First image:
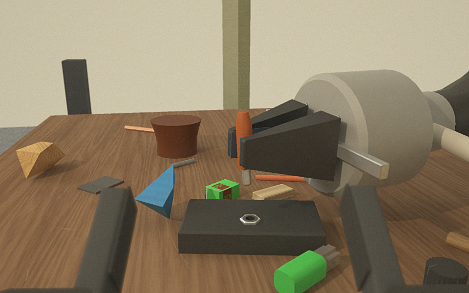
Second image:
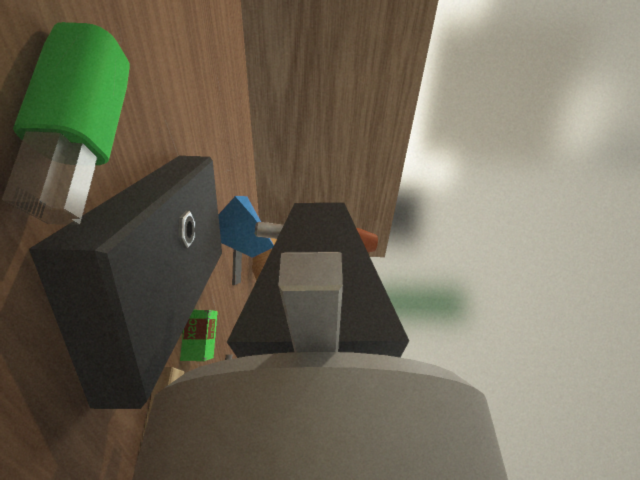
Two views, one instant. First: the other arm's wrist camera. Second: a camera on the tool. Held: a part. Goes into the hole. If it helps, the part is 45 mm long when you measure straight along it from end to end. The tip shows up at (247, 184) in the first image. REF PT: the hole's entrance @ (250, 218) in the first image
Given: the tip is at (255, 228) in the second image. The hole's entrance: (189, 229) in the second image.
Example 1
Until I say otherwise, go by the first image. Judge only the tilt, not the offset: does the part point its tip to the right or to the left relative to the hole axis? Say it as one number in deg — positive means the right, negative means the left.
3
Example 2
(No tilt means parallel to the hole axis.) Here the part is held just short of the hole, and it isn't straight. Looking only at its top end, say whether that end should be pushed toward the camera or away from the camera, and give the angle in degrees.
Toward the camera, 8°
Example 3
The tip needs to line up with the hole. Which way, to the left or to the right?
right
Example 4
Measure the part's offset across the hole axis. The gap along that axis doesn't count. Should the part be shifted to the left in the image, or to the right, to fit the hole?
It should be shifted to the right.
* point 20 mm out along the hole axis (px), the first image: (250, 189)
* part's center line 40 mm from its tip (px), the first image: (243, 120)
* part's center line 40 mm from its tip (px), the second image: (361, 241)
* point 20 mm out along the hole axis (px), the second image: (246, 231)
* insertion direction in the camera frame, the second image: [-1.00, -0.03, -0.03]
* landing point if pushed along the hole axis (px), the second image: (191, 227)
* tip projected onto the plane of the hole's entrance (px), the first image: (246, 218)
